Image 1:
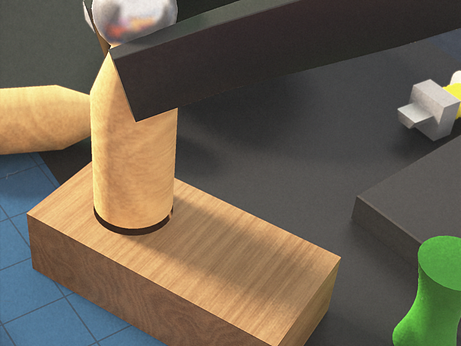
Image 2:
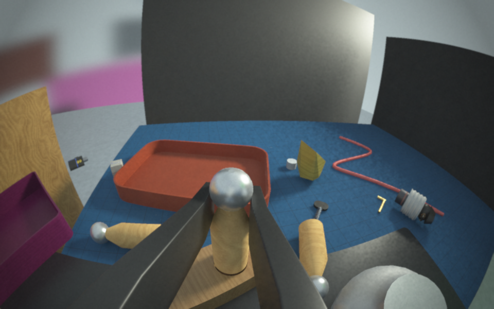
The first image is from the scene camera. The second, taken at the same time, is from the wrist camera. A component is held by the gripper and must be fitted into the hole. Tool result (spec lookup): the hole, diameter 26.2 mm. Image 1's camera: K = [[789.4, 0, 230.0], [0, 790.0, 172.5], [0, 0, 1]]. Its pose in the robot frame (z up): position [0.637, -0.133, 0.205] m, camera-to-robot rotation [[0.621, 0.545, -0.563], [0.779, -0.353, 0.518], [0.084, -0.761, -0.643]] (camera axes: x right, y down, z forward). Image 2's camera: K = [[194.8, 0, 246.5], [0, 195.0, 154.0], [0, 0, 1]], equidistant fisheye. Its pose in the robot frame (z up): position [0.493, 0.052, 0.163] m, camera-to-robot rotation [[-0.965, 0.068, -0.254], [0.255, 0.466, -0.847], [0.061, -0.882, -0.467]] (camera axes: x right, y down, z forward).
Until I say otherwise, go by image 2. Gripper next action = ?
It's lined up and straight, so push it straight in.
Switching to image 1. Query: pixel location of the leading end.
[133, 202]
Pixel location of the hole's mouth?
[133, 207]
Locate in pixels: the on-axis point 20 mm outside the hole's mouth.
[133, 161]
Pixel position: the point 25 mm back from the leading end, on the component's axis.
[134, 142]
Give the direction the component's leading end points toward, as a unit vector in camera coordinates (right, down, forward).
[-0.08, 0.76, 0.64]
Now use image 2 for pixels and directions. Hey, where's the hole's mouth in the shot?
[230, 261]
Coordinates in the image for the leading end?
[230, 259]
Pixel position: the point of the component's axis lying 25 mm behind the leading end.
[230, 241]
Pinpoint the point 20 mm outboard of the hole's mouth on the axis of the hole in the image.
[230, 247]
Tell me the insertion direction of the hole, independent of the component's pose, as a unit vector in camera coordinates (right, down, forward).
[-0.06, 0.88, 0.47]
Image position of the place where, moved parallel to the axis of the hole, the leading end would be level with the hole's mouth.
[230, 261]
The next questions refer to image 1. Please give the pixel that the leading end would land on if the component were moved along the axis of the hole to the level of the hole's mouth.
[133, 207]
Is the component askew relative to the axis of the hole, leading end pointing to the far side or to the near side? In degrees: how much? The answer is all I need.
0°
